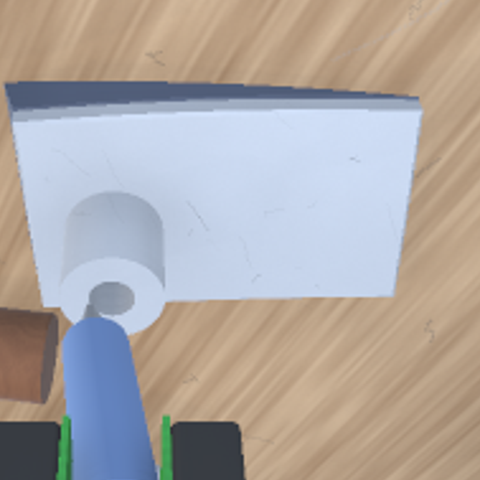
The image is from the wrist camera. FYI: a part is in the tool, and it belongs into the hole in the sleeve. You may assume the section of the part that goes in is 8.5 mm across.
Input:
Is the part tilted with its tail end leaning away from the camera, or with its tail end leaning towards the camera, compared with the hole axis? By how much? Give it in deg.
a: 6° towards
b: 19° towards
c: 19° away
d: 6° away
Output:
b
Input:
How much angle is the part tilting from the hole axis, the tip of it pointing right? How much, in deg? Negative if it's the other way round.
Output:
-5
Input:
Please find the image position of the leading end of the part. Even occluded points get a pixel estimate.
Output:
[90, 307]
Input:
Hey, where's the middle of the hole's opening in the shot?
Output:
[111, 298]
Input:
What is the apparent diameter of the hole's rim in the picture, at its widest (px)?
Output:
46
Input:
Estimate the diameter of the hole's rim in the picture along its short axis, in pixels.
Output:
34
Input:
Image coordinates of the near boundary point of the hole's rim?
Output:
[112, 281]
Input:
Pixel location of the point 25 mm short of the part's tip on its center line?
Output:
[97, 361]
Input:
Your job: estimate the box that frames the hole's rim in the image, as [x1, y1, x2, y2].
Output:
[88, 281, 135, 315]
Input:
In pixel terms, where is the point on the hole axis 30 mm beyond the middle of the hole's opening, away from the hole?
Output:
[109, 406]
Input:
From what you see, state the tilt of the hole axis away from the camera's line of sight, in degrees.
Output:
42
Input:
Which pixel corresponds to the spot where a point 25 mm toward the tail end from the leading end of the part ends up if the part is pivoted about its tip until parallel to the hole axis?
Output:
[85, 396]
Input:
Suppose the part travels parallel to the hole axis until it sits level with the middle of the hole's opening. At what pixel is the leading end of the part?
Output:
[90, 299]
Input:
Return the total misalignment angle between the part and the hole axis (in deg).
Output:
20
